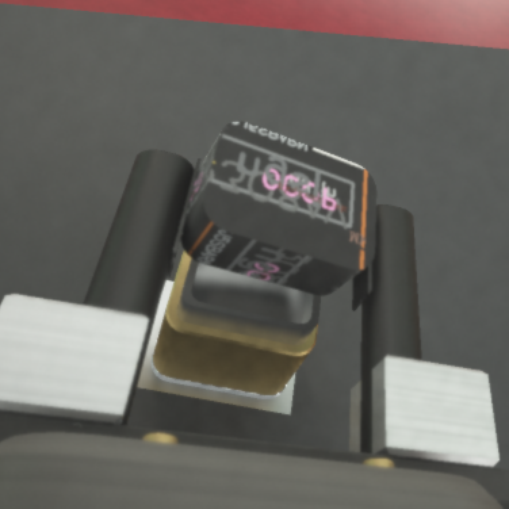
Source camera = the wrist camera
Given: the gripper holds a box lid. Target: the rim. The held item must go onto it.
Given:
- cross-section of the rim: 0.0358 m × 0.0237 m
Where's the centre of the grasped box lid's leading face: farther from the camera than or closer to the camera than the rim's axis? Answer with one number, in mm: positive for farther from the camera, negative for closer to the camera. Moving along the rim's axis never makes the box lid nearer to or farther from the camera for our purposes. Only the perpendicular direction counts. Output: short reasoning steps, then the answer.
Leading end at (269, 226), rim at (257, 277)
Gap along the axis ≈ 16.7 mm
Pushed straight on, it lands at (254, 260)
Its miss has a component of 13.9 px farther from the camera
Scale that way ≈ 3.23 px/mm
Offset = 13.9 / 3.23 = 4.3 mm
Final answer: 4.3
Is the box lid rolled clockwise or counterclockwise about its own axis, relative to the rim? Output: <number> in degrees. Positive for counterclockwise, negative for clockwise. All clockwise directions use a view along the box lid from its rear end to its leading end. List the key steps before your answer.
Across its leading end, its midline runs from (189, 200) to (342, 249)
Matched to the rim, that would run from (190, 197) to (341, 252)
So it's rolled about 3° counterclockwise
Final answer: 3
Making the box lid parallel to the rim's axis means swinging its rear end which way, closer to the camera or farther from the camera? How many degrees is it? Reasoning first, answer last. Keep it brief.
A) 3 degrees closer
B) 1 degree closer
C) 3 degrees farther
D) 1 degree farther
Leading end at (269, 226)
10 mm back along its center line: (286, 208)
If it were straight, that would be at (280, 202)
The difference has a component of 2.0 px closer to the camera
At about 3.25 px/mm, that's 2.0 / 3.25 = 0.6 mm
Its rear end leans asin(0.6 / 10) = 3° that way, so its leading end points farther from the camera
Final answer: C
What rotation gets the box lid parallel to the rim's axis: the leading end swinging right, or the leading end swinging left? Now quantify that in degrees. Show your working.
Leading end at (269, 226)
10 mm back along its center line: (286, 208)
If it were straight, that would be at (280, 202)
The difference has a component of 7.5 px right
At about 4.19 px/mm, that's 7.5 / 4.19 = 1.8 mm
Its rear end leans asin(1.8 / 10) = 10° that way, so its leading end points left
Final answer: 10 degrees right
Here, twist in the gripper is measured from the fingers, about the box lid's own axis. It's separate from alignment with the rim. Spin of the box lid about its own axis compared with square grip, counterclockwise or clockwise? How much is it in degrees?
0 degrees
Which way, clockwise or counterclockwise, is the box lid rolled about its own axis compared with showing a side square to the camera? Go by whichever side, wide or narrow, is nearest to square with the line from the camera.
counterclockwise
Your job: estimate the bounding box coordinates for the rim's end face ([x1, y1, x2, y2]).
[178, 225, 325, 332]
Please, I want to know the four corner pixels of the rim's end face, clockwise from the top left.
(201, 225), (325, 255), (317, 332), (178, 302)
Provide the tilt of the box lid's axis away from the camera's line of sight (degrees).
35
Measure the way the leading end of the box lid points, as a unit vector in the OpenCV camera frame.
[-0.50, 0.52, 0.69]
